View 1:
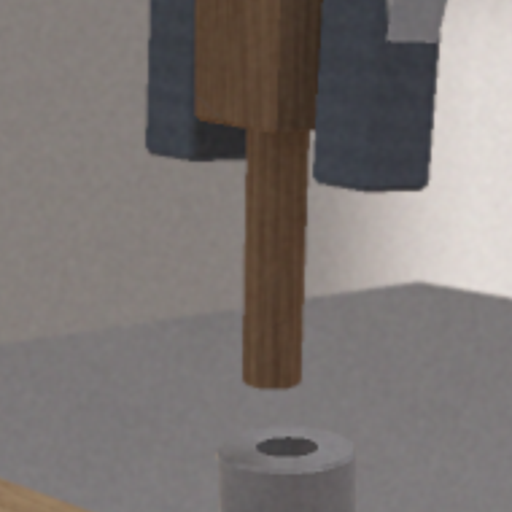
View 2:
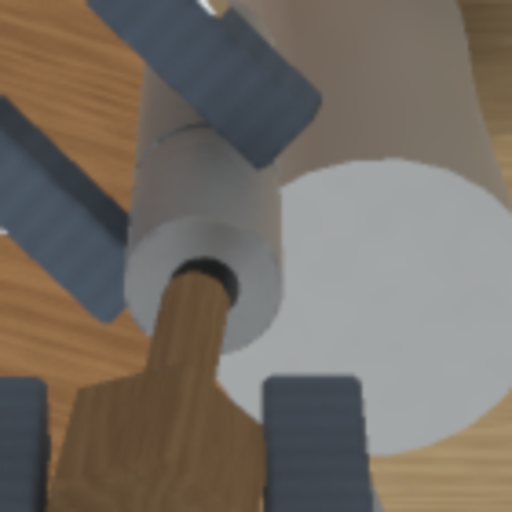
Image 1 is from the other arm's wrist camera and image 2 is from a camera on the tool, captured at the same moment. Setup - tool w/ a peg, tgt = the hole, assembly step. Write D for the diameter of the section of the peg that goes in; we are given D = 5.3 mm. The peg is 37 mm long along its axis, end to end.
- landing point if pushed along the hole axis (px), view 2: (196, 263)
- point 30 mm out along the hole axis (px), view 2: (198, 483)
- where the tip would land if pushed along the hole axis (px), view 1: (272, 453)
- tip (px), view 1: (271, 379)
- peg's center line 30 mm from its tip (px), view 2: (154, 501)
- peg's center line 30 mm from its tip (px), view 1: (280, 36)
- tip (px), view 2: (194, 303)
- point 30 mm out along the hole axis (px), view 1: (284, 115)
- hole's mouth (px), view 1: (287, 446)
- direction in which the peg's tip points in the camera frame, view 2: [0.08, -0.49, 0.87]

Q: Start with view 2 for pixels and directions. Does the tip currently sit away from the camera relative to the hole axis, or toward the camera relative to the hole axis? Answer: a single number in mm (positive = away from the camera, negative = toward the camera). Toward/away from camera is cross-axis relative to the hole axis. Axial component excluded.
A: -2

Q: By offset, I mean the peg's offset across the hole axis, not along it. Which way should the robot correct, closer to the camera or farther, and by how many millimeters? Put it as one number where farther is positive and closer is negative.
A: +2 mm
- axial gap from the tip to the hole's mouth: 7 mm
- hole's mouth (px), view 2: (203, 289)

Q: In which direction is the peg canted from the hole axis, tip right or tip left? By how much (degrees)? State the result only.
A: right, 4°

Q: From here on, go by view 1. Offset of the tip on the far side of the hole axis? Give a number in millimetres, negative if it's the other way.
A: -2

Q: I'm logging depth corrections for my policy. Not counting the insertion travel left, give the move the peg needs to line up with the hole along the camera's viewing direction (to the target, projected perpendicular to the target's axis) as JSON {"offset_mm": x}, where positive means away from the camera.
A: {"offset_mm": 2}
